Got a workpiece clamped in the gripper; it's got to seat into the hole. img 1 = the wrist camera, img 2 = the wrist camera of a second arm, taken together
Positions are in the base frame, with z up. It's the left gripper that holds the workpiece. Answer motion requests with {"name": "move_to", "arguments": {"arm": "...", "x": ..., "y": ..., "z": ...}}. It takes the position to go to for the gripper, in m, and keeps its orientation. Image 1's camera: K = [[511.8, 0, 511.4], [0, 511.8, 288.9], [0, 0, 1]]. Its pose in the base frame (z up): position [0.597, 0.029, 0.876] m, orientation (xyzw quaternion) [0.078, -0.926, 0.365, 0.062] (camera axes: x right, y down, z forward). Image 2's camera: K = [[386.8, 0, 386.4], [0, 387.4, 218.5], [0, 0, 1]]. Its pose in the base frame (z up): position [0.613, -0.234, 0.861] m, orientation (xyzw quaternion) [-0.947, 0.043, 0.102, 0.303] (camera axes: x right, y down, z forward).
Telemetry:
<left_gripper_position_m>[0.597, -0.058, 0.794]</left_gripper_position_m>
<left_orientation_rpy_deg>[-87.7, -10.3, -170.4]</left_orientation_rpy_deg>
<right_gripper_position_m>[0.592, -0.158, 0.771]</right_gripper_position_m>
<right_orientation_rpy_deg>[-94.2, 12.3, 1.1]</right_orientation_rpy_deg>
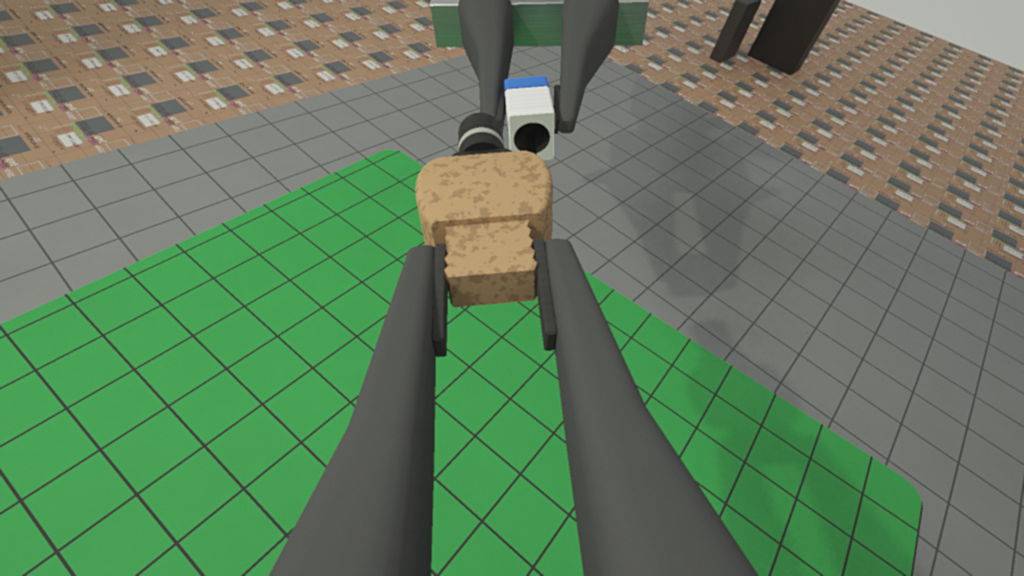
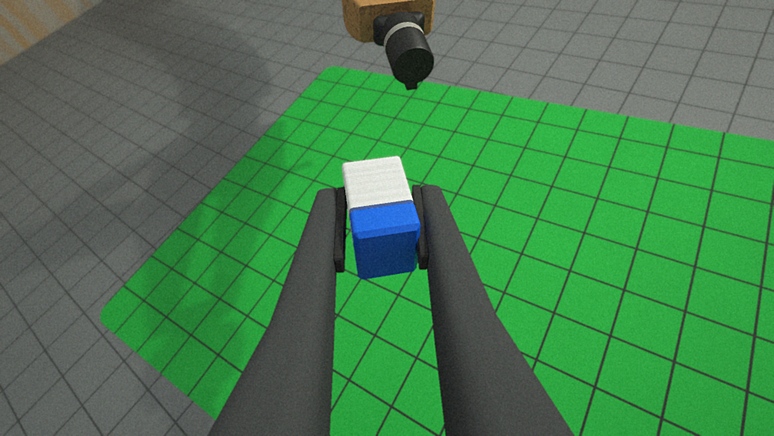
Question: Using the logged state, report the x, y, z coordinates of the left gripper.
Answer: [0.597, -0.058, 0.794]
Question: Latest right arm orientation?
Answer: [-94.2, 12.3, 1.1]
